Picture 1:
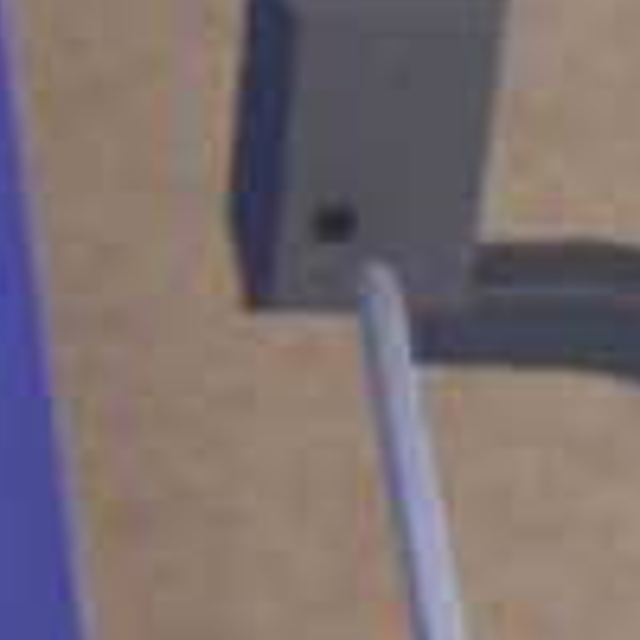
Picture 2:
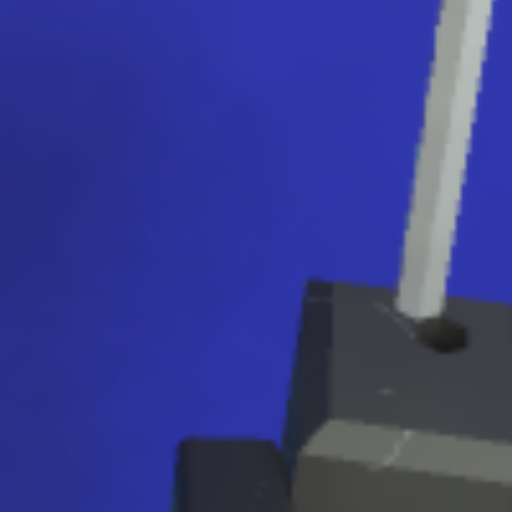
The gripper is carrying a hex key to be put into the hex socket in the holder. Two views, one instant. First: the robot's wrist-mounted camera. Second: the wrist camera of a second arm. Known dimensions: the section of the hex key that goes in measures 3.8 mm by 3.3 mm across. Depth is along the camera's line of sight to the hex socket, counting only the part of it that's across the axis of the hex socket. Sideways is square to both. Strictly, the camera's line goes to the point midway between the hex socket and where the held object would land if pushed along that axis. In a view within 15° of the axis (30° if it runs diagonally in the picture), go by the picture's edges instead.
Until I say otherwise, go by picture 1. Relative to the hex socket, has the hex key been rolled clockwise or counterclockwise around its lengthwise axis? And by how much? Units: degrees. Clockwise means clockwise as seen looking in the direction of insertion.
Can't tell exactly from this view: somewhere between 9 deg clockwise and 24 deg counterclockwise. I'd look again from closer, or from another side.
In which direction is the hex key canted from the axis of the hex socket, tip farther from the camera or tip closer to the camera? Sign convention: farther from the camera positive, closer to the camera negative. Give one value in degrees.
0
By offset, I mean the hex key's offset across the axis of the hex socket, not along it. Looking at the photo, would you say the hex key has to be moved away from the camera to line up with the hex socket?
No
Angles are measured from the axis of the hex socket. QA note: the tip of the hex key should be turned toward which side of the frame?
Left
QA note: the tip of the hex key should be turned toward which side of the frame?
Left
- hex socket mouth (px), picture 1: (333,223)
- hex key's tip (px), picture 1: (373,279)
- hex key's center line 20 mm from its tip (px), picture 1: (395,405)
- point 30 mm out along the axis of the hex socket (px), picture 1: (381,404)
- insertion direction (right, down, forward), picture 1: [0.07, -0.47, 0.88]
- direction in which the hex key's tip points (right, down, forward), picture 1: [0.11, -0.49, 0.87]
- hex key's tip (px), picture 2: (417,306)
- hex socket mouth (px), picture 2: (442,334)
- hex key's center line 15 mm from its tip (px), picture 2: (442,147)
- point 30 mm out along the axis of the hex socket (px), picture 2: (505,25)
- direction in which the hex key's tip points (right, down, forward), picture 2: [0.03, 0.85, 0.53]
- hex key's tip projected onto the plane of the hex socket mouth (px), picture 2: (408,356)
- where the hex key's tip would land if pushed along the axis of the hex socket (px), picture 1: (364,250)
